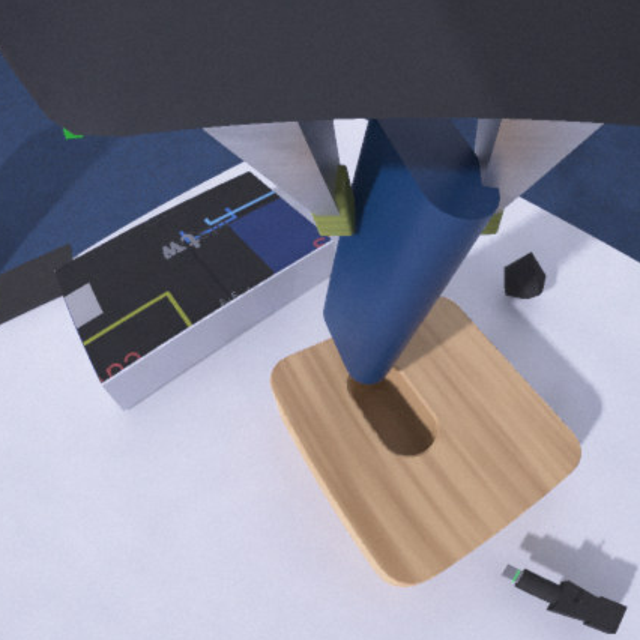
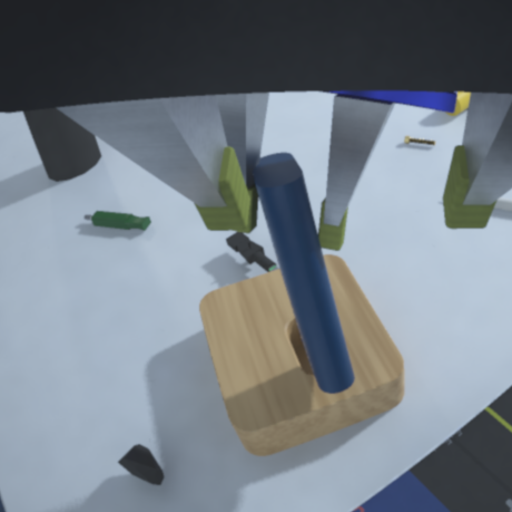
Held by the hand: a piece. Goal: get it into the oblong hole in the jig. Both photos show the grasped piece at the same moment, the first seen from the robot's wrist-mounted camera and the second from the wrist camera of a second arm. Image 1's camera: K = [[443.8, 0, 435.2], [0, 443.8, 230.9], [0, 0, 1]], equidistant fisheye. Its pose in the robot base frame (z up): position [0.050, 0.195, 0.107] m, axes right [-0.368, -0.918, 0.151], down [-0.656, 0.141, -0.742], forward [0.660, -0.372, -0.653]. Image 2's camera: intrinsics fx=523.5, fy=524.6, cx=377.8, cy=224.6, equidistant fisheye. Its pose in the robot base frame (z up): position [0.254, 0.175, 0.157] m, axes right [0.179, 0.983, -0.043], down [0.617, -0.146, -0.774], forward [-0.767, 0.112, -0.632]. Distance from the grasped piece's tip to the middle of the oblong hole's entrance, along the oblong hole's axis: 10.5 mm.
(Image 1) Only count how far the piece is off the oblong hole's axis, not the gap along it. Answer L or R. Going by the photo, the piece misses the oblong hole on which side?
L

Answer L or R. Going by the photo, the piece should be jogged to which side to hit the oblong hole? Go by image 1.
R

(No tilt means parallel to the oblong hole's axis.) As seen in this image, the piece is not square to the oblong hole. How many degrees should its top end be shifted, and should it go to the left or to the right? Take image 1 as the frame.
9 degrees, to the left

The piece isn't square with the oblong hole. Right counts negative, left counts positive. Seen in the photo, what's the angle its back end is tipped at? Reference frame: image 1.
-9°

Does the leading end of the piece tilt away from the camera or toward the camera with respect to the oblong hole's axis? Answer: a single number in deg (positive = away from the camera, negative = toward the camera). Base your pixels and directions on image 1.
10

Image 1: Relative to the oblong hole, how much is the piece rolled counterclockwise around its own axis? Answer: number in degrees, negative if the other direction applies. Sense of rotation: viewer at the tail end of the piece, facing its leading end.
-4

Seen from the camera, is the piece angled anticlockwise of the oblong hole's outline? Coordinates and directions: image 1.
No

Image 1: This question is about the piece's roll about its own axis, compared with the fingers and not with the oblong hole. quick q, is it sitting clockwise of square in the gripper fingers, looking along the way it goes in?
no

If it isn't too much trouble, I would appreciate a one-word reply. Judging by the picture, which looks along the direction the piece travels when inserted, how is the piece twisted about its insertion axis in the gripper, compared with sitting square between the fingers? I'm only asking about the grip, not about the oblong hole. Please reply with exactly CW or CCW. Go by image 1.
CCW

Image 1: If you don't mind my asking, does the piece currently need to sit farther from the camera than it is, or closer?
closer

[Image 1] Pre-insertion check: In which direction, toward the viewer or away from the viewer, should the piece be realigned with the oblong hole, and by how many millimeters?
Toward the viewer, 18.1 mm
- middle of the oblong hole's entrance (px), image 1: (392, 405)
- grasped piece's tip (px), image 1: (355, 338)
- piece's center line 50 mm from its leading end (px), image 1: (389, 254)
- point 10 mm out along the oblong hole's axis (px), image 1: (394, 391)
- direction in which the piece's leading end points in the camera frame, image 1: [-0.30, 0.59, 0.75]
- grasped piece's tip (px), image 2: (330, 365)
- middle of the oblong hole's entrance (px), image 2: (313, 342)
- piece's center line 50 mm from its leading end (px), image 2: (299, 259)
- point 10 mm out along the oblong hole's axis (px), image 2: (310, 327)
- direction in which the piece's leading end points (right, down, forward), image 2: [0.16, 0.88, 0.45]
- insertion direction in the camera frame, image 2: [0.04, 0.77, 0.63]
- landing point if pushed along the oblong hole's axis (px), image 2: (333, 380)
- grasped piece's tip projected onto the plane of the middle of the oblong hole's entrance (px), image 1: (355, 355)

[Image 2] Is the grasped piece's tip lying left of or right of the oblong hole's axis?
right
